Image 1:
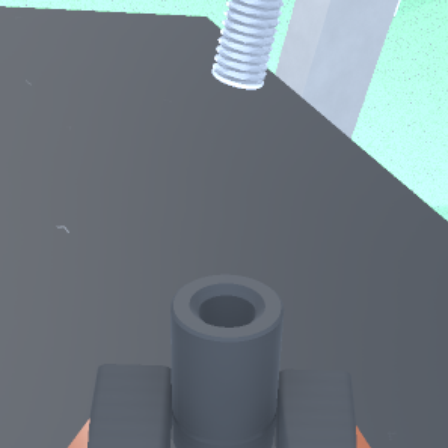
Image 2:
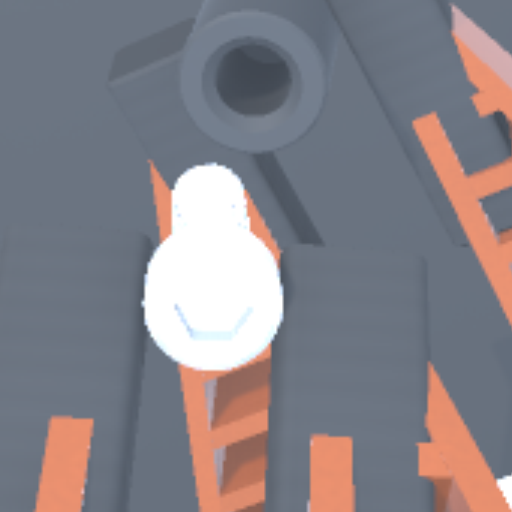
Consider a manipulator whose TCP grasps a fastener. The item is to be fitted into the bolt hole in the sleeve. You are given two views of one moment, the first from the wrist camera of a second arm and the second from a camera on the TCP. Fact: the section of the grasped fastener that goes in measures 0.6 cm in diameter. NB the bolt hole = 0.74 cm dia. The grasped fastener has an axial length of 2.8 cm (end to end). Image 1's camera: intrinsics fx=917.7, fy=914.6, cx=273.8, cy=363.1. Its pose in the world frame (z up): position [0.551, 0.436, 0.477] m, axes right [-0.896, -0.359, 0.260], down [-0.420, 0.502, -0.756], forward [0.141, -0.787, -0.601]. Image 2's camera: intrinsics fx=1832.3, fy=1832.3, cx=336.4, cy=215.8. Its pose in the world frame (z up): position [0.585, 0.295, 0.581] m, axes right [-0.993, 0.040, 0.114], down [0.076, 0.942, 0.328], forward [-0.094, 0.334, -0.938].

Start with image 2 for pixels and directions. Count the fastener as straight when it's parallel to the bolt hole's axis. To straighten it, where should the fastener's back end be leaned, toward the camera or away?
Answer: It should be leaned away from the camera.
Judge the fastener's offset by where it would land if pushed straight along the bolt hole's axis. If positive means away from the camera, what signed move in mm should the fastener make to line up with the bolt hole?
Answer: +1.1 mm
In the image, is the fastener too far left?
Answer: Yes
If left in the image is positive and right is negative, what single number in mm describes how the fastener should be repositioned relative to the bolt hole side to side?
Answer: -0.6 mm
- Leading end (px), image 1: (237, 79)
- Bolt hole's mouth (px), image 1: (227, 304)
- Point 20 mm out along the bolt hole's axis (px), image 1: (231, 163)
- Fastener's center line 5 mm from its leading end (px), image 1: (248, 34)
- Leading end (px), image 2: (208, 198)
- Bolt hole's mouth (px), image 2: (251, 84)
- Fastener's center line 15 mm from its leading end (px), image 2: (211, 252)
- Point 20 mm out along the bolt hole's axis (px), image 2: (226, 167)
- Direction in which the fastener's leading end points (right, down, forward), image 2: [-0.08, -0.27, 0.96]
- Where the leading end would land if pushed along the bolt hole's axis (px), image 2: (249, 72)
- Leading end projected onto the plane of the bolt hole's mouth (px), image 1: (230, 299)
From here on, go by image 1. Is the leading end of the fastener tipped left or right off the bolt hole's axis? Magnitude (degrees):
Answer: 11.5 deg left
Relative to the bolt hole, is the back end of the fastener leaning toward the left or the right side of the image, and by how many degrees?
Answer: Toward the right side, 11.5 degrees
